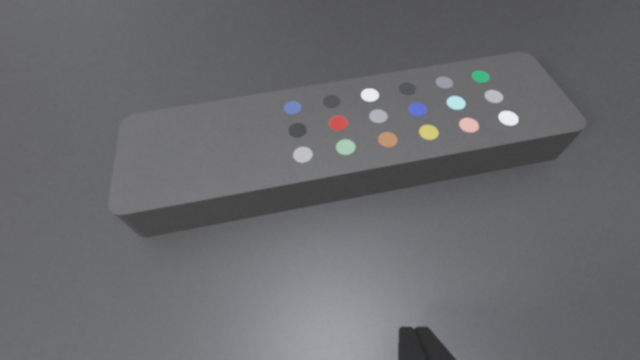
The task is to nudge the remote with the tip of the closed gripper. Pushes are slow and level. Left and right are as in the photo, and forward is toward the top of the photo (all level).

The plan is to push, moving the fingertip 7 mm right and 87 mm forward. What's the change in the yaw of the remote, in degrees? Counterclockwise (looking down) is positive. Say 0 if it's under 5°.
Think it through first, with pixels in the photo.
The push goes from (412, 338) to (399, 118).
In the photo, it goes mostly up.
The center of mass is at (347, 137).
The push's line passes right of the center of mass.
Pushing up, right of the center of mass, turns it counterclockwise.
Answer: 21

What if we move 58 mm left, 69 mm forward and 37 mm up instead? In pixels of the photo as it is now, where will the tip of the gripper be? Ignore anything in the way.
(220, 84)
